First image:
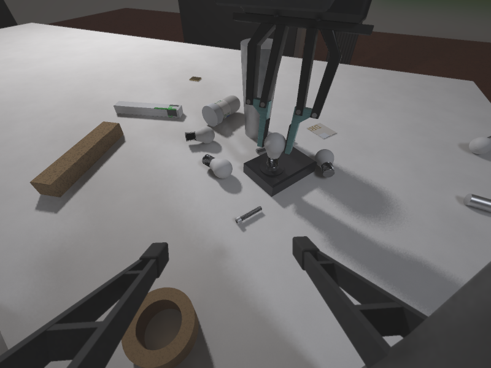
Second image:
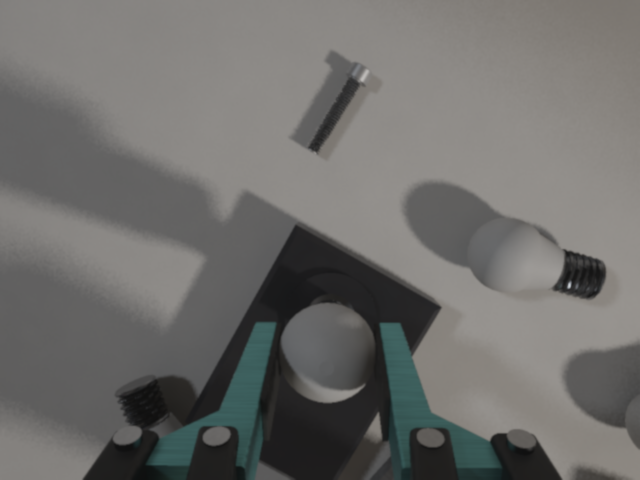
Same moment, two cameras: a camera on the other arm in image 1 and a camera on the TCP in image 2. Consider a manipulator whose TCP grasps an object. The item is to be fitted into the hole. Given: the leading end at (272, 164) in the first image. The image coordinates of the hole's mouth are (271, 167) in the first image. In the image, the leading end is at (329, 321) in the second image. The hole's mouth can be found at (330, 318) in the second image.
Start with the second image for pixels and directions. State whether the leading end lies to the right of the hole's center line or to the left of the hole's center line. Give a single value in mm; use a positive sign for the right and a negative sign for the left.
-0.3
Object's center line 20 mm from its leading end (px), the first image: (274, 150)
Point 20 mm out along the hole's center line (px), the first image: (273, 153)
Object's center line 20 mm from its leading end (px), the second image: (328, 341)
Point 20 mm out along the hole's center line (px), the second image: (329, 336)
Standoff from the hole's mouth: 4.1 mm
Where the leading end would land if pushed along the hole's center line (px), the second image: (329, 318)
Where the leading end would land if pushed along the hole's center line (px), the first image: (272, 167)
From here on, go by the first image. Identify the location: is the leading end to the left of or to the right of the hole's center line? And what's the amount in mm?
0.3 mm right
